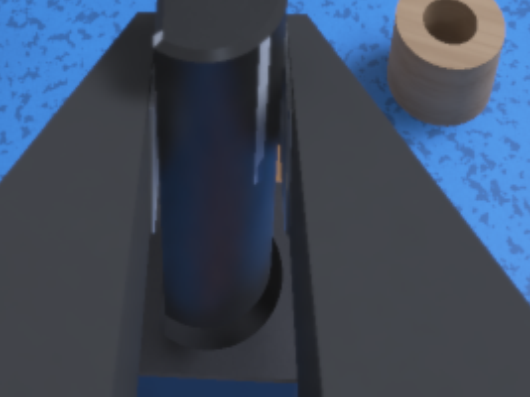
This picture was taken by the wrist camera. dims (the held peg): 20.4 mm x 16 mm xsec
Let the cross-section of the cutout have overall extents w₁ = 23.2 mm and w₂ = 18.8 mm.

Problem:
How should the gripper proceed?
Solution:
It's lined up and straight, so guide it straight in.
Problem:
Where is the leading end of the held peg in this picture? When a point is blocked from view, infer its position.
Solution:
(205, 261)
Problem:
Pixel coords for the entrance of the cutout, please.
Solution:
(209, 271)
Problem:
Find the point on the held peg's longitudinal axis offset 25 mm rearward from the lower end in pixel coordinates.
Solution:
(205, 176)
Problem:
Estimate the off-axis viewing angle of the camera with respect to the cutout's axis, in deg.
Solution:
25
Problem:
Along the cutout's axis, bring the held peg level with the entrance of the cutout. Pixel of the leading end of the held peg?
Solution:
(205, 274)
